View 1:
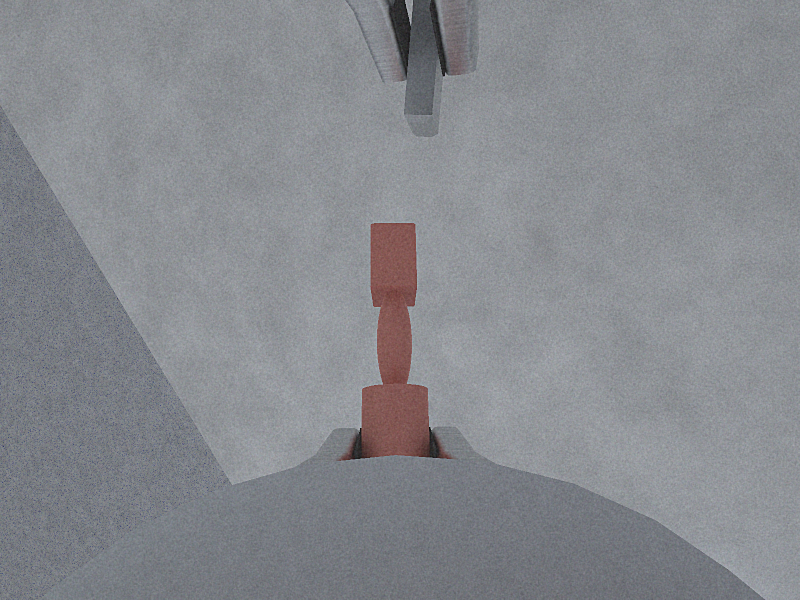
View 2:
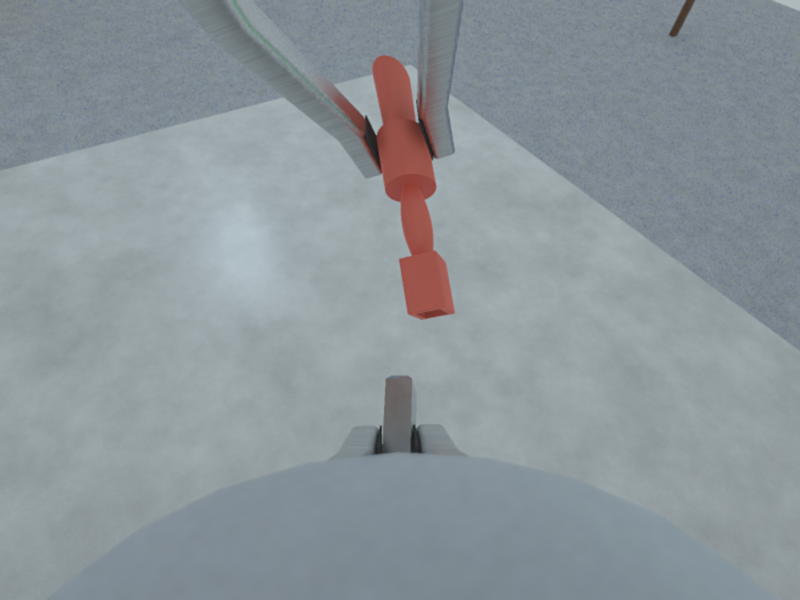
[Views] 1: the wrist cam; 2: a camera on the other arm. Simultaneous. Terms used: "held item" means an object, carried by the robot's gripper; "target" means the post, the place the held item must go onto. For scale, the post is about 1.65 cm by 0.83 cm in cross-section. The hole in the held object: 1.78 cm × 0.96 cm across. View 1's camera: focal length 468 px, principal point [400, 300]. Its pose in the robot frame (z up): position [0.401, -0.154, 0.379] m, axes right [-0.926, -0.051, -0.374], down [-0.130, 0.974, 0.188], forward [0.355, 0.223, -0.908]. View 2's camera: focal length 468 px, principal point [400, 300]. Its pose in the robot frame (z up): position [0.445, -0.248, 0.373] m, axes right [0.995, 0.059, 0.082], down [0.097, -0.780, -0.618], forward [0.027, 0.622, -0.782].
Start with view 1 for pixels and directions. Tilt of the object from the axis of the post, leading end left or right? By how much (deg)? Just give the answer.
5° left
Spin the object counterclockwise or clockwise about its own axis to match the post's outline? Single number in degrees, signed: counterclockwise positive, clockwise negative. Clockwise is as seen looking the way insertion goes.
10
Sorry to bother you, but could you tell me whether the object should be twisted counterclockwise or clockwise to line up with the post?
Counterclockwise
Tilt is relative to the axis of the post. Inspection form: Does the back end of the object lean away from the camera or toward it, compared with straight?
The back end leans 20° toward the camera.
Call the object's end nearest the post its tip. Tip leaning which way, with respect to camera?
Away from the camera.
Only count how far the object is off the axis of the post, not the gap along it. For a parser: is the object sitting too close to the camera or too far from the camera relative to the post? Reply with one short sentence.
It is too far from the camera.
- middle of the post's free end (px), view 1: [421, 129]
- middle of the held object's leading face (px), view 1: [393, 237]
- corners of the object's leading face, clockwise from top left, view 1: [370, 222], [415, 222], [413, 250], [373, 251]
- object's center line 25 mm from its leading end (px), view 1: [393, 307]
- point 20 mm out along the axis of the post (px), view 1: [415, 195]
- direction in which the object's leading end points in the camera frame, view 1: [-0.01, -0.95, 0.30]
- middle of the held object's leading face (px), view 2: [432, 314]
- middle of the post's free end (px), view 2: [402, 382]
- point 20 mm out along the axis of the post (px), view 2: [403, 326]
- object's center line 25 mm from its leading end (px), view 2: [421, 251]
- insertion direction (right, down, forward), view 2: [-0.04, 0.88, -0.47]
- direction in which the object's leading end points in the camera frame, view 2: [0.16, 0.97, -0.18]
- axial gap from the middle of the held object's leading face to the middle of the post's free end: 31.9 mm
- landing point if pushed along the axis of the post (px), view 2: [432, 395]
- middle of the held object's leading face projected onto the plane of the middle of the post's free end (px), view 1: [400, 143]
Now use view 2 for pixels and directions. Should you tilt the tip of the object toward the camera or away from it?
toward
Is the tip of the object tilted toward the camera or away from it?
away
